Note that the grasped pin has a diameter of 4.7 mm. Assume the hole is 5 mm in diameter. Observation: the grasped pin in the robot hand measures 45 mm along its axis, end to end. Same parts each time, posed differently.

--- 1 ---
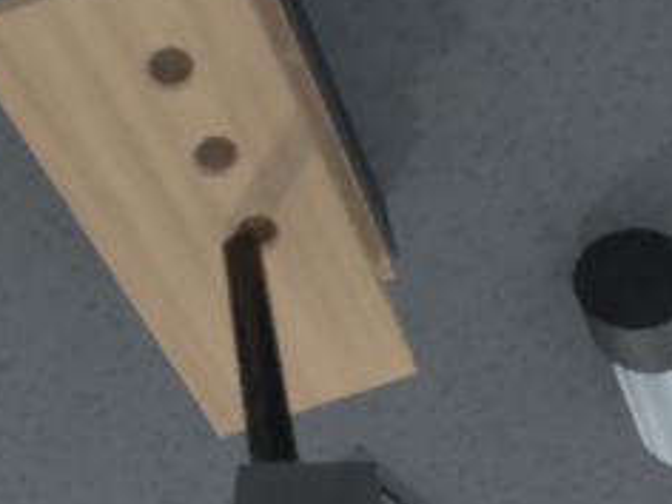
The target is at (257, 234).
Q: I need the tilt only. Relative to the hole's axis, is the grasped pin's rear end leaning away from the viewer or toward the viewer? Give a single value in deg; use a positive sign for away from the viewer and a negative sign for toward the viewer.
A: 7

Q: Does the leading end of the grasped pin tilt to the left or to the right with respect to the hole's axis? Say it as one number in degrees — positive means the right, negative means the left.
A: -5

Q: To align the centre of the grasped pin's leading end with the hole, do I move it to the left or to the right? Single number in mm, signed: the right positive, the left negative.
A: 2.1
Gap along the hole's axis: 1.3 mm

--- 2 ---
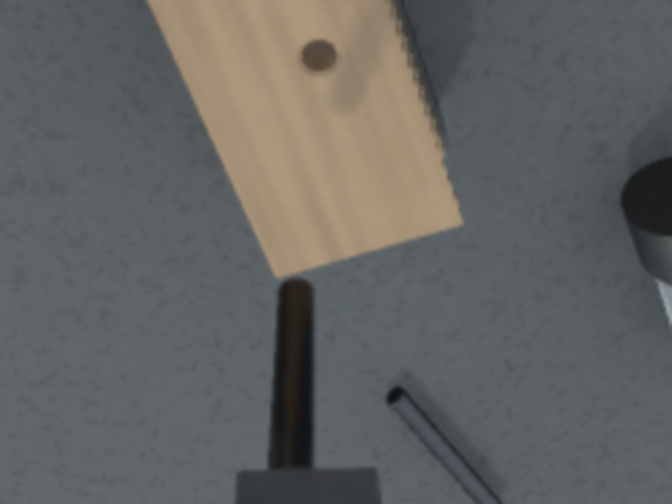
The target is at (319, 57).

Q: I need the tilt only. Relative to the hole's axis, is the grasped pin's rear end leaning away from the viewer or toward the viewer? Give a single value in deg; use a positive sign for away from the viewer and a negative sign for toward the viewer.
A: -2

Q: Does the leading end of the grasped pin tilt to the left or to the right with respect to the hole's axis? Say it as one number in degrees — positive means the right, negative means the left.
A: 1

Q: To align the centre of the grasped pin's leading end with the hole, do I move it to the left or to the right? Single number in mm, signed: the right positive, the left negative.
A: 3.5
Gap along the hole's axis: 17.8 mm
